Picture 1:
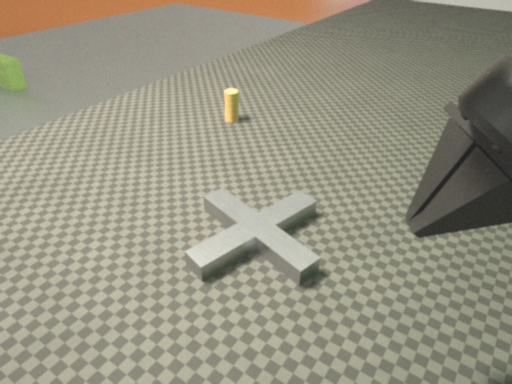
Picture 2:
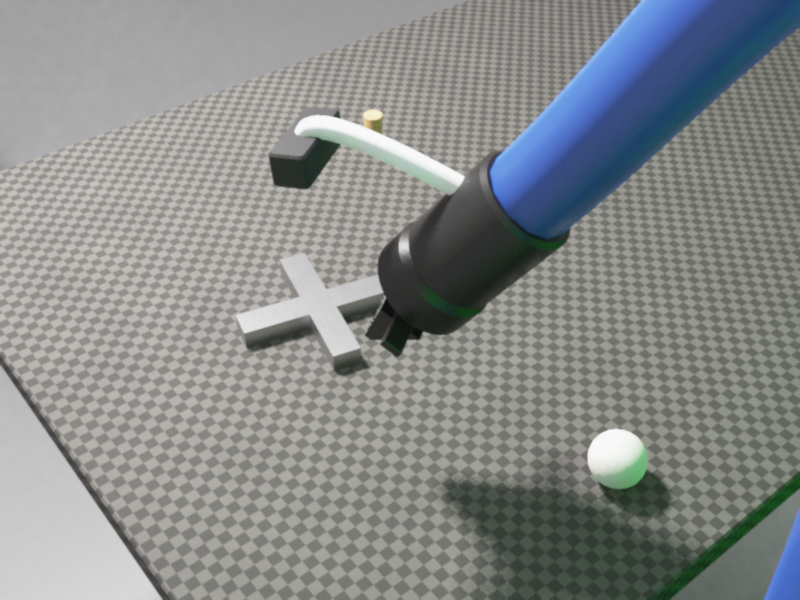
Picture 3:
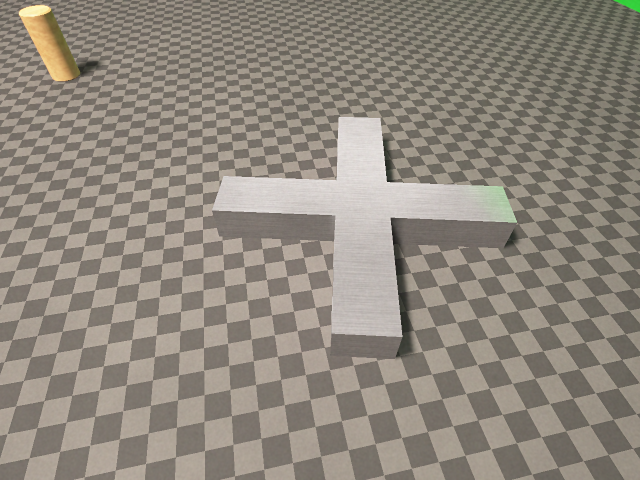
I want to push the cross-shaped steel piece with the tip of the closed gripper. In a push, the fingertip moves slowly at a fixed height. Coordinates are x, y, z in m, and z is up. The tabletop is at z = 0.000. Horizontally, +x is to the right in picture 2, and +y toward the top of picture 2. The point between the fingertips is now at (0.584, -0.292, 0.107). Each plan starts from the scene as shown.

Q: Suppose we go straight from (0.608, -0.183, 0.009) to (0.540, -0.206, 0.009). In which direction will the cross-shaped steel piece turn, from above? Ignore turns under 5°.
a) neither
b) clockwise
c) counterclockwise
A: b

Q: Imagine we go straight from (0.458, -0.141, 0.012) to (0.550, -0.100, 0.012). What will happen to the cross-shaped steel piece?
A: It slides, and turns clockwise by about 40° (seen from above).

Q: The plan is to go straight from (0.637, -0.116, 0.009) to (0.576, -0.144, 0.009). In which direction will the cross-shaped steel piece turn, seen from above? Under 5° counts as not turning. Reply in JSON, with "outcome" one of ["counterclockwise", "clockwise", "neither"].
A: {"outcome": "neither"}
